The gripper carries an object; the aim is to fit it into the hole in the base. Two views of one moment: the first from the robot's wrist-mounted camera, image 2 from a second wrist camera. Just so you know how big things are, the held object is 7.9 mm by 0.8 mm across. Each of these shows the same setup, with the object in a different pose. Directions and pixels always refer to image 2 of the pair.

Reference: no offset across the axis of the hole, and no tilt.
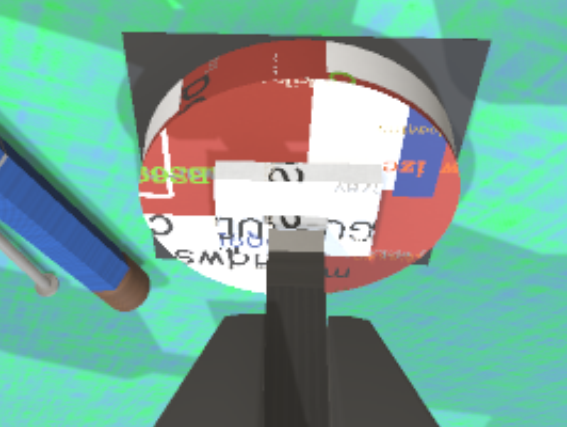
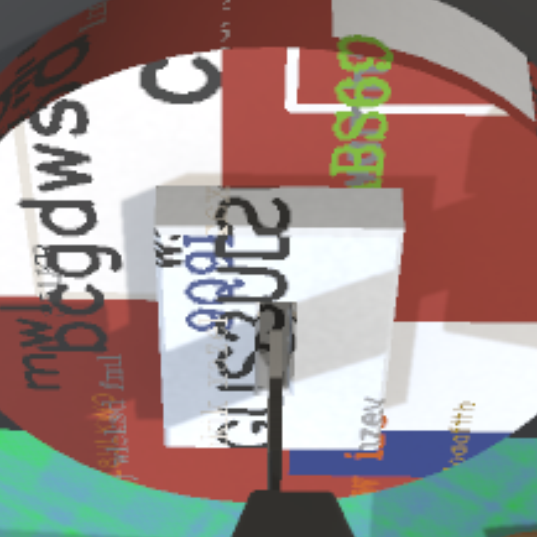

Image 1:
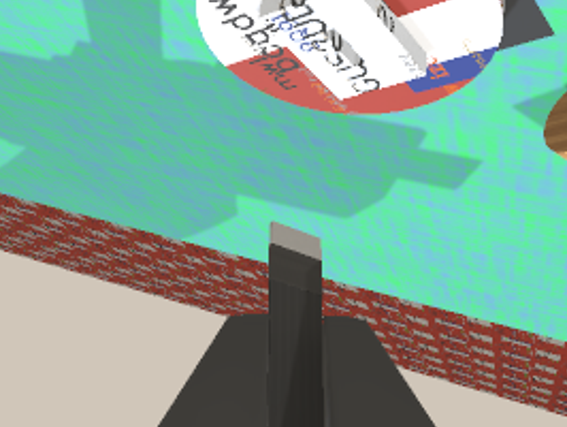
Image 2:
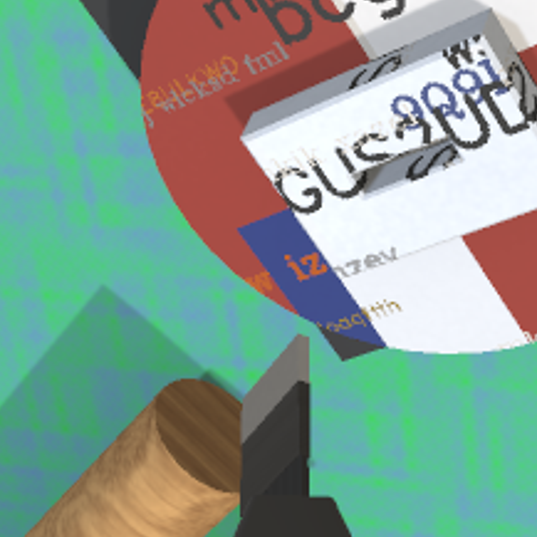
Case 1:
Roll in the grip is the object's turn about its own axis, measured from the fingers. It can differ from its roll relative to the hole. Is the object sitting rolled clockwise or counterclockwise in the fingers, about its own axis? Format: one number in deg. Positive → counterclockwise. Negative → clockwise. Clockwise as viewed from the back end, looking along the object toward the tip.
-28

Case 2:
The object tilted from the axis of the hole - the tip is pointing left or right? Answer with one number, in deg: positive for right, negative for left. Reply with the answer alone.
-17

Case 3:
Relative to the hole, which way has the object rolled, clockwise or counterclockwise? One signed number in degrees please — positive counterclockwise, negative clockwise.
26
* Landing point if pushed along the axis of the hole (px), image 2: (374,125)

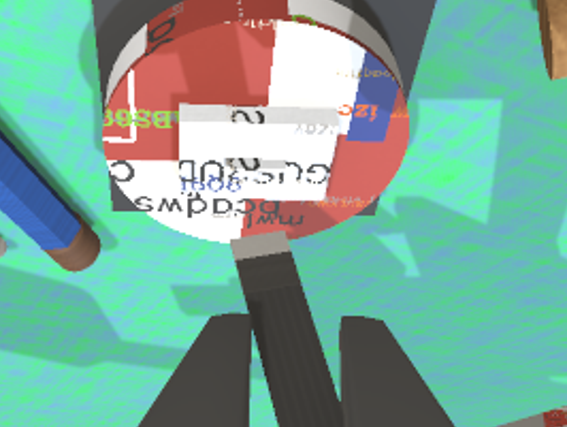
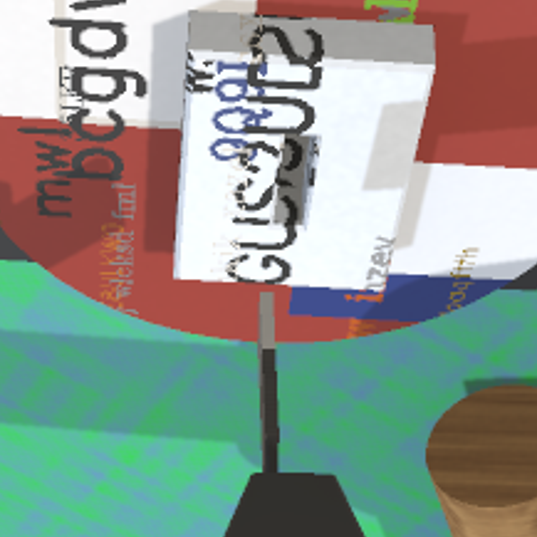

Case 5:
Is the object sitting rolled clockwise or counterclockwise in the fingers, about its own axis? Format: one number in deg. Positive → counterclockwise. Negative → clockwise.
0

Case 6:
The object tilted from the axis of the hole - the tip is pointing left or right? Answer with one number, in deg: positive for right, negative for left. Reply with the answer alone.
-3

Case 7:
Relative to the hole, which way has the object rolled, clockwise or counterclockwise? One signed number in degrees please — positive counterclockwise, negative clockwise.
4
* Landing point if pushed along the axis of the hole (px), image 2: (266,181)

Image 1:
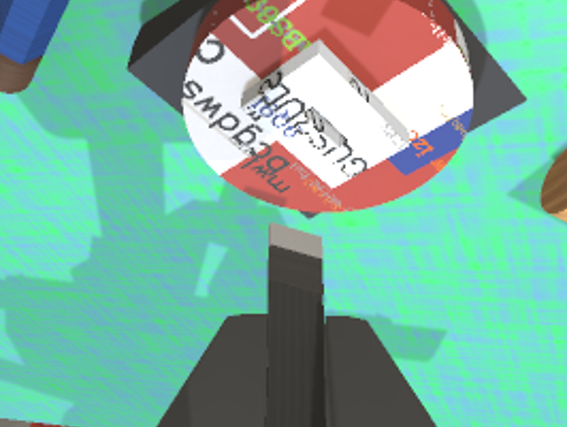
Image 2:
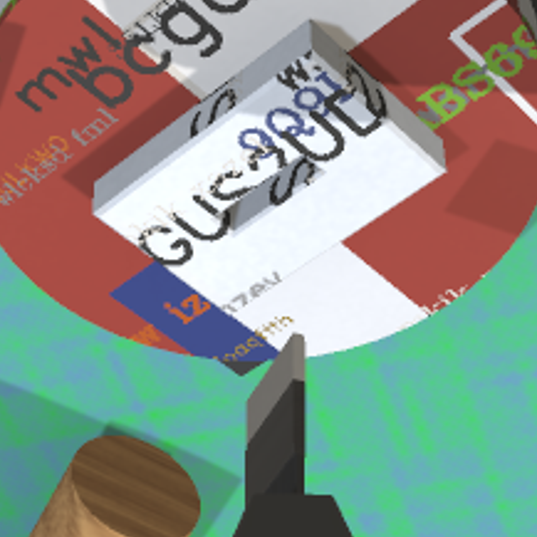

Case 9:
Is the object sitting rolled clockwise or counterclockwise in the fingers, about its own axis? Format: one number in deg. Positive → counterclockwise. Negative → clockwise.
-22

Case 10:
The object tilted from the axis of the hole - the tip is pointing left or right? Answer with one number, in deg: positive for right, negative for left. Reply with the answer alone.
2

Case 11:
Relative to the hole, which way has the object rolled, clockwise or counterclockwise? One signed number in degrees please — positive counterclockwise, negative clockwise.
24
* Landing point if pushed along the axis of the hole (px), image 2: (268,157)

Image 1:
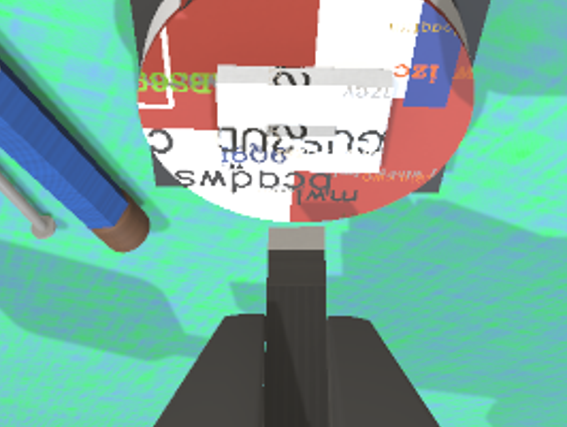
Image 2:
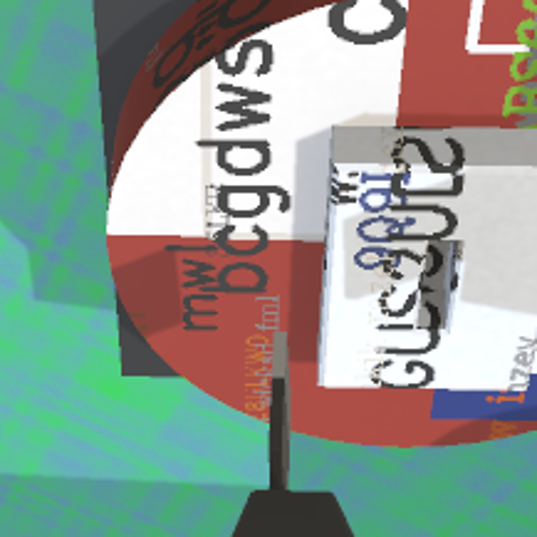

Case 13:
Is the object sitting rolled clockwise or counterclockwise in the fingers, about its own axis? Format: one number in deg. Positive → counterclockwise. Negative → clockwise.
4

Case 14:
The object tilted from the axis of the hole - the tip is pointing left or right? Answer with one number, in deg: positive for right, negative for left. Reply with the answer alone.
1

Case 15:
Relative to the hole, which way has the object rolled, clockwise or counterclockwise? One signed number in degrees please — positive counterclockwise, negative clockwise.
4
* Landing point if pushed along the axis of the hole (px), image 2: (283,284)
